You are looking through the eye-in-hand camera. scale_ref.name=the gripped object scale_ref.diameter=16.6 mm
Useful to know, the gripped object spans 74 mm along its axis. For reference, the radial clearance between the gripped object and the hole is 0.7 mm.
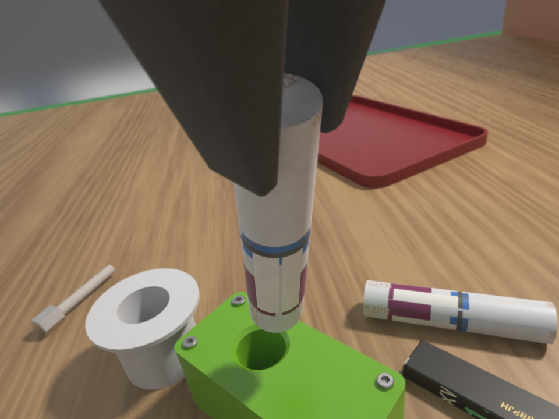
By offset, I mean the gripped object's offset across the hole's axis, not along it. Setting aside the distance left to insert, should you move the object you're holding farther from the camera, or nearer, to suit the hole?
Farther
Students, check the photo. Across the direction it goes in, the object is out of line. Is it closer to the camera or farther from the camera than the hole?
Closer
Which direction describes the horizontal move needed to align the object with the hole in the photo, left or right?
Left
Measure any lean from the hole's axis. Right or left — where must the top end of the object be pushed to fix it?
It must be pushed to the left.
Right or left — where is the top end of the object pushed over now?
It is pushed over to the right.
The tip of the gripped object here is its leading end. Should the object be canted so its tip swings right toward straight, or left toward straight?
Right
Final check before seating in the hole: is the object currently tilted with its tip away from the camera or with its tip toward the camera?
It is tilted with its tip 19° away from the camera.
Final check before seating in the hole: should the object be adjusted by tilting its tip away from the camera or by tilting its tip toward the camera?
It should be adjusted by tilting its tip 19° toward the camera.
